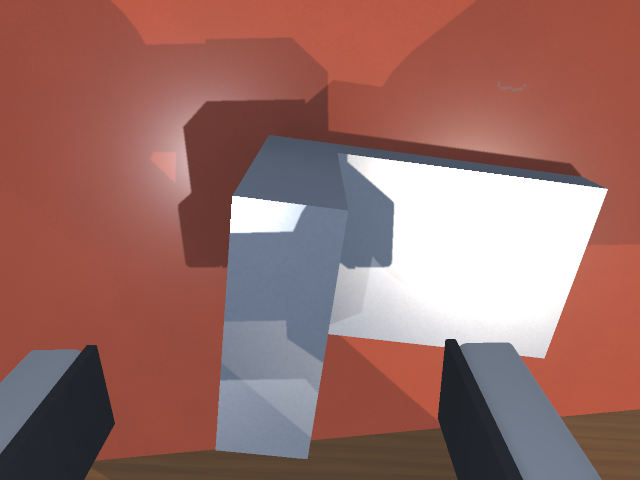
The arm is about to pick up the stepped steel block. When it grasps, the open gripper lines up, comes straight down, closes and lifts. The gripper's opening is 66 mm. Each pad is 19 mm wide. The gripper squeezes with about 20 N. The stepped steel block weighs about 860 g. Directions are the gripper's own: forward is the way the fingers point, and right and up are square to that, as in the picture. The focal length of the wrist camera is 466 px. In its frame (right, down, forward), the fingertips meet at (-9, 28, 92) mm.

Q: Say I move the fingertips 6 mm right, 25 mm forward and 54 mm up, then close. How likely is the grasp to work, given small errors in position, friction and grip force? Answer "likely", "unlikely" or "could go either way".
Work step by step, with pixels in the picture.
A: Open fingertips: (141, 91) and (463, 85)
Their height above the table: 31 mm
Way in: clear.
Between the pads: nothing. They close 5 mm to the side of it.
Answer: unlikely

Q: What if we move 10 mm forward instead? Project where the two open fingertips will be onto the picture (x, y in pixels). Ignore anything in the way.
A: (127, 353) and (429, 348)

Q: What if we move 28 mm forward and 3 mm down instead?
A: (155, 320) and (413, 315)
